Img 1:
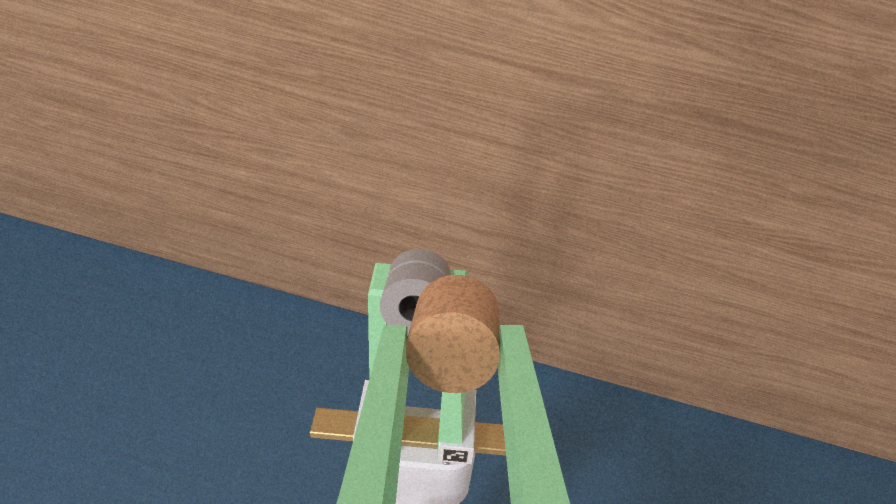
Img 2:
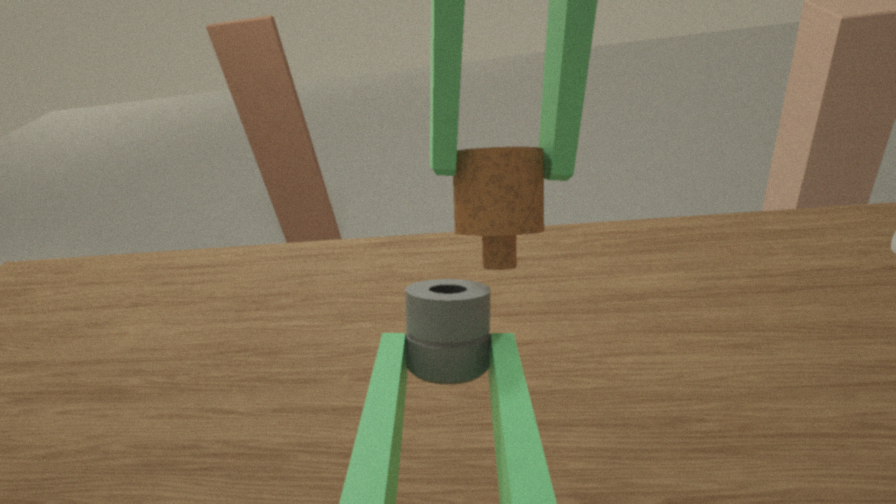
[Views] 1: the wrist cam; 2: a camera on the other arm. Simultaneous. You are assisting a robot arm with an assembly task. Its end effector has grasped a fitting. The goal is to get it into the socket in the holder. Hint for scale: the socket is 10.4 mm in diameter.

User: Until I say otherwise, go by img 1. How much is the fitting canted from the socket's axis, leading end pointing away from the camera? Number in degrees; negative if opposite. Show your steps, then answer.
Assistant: Leading end at (459, 296)
30 mm back along its center line: (453, 346)
If it were straight, that would be at (455, 353)
The difference has a component of 6.3 px toward the camera
At about 2.86 px/mm, that's 6.3 / 2.86 = 2.2 mm
Its tail end leans asin(2.2 / 30) = 4° that way, so its leading end points away from the camera
Answer: 4

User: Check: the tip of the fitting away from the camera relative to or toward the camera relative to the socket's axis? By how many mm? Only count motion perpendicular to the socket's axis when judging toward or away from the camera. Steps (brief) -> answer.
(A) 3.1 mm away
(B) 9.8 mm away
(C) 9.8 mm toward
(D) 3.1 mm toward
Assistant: Img 1: leading end at (459, 296), socket at (414, 308)
Img 2: leading end at (499, 267), socket at (447, 288)
Let g be the gap along the axis, d the offset away from img 1's camera, and s the offset to the right in img 1
s ≈ 14.8 mm
In img 1 it looks -6.7 mm out along the axis: 0.56 g + 0.83 d - 0.06 s = -6.7
In img 2 it looks 6.3 mm out along the axis: 0.97 g - 0.25 d - 0.01 s = 6.3
Solving: g = 4.1 mm, d = -9.8 mm
Answer: C

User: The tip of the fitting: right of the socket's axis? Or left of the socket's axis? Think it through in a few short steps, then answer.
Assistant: Leading end at (459, 296), socket at (414, 308)
Gap along the axis ≈ 4.2 mm
Pushed straight in, it lands at (460, 290)
Its miss has a component of 43.2 px right
Scale that way ≈ 2.92 px/mm
Offset = 43.2 / 2.92 = 14.8 mm
Answer: Right
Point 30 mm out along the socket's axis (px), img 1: (402, 364)
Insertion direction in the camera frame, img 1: [0.06, -0.46, 0.89]
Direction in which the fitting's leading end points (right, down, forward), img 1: [0.08, -0.39, 0.92]
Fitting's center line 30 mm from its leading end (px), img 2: (497, 164)
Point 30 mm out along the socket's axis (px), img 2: (447, 181)
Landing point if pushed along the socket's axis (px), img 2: (499, 281)

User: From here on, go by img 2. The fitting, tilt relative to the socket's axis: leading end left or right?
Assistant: Right

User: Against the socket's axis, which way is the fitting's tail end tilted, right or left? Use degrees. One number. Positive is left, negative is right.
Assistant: 2
